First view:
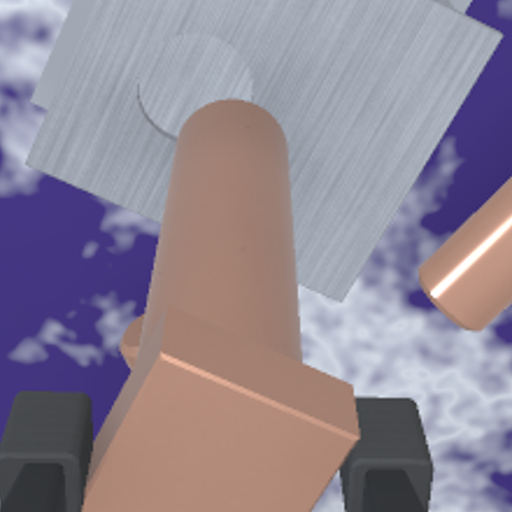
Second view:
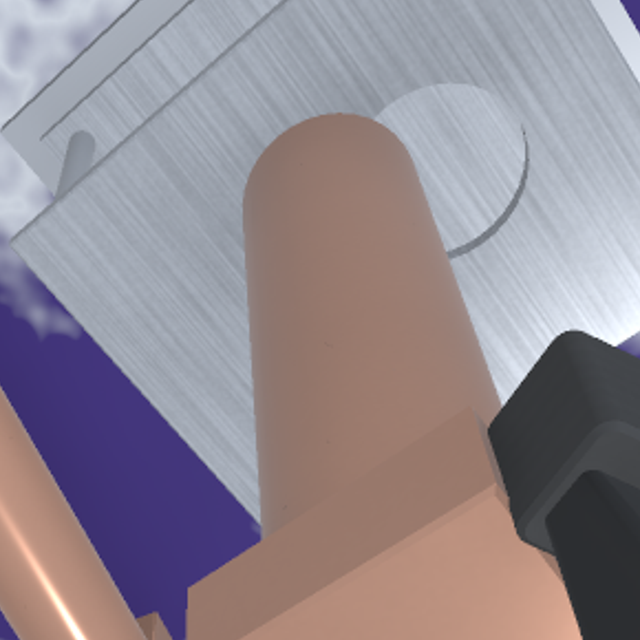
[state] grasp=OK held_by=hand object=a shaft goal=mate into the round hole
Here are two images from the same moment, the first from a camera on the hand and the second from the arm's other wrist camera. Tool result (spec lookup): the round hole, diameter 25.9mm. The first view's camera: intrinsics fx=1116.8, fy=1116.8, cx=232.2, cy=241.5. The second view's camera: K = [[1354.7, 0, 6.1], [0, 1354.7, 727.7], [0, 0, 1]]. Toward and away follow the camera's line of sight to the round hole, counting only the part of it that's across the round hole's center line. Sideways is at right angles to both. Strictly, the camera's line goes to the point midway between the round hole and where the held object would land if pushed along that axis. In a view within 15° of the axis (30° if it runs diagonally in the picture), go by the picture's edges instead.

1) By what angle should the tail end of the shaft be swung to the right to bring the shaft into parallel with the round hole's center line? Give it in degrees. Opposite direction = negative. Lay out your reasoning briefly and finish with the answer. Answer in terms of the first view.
Tip at (231, 149)
50 mm back along its center line: (226, 247)
If it were straight, that would be at (232, 247)
The difference has a component of 6.0 px to the left
At about 5.42 px/mm, that's 6.0 / 5.42 = 1.1 mm
Its tail end leans asin(1.1 / 50) = 1° that way, so its tip points to the right
Answer: +1
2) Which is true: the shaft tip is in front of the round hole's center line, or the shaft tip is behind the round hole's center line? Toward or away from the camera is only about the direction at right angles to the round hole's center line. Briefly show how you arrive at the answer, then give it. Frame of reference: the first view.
The first view: tip at (231, 149), round hole at (195, 90)
The second view: tip at (328, 199), round hole at (435, 177)
Let g be the gap along the axis, d the offset away from the first view's camera, and s the offset to the right in the first view
s ≈ 8.8 mm
In the first view it looks 12.4 mm out along the axis: 0.31 g + 0.95 d - 0.05 s = 12.4
In the second view it looks -3.5 mm out along the axis: 0.36 g - 0.74 d + 0.57 s = -3.5
Solving: g = 2.5 mm, d = 12.7 mm
Answer: behind
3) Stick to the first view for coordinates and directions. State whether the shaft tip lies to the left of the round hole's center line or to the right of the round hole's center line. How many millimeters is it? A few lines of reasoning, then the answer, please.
Tip at (231, 149), round hole at (195, 90)
Gap along the axis ≈ 2.5 mm
Pushed straight in, it lands at (231, 145)
Its miss has a component of 39.1 px to the right
Scale that way ≈ 4.46 px/mm
Offset = 39.1 / 4.46 = 8.8 mm
Answer: right, 8.8 mm
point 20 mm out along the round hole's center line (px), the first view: (192, 120)
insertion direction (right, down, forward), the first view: [0.00, -0.43, 0.90]
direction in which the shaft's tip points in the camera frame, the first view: [0.02, -0.43, 0.90]
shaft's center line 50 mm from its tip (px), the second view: (357, 342)
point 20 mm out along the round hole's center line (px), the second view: (453, 229)
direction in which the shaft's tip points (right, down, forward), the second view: [0.11, -0.64, 0.76]
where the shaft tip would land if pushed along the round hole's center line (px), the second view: (327, 193)
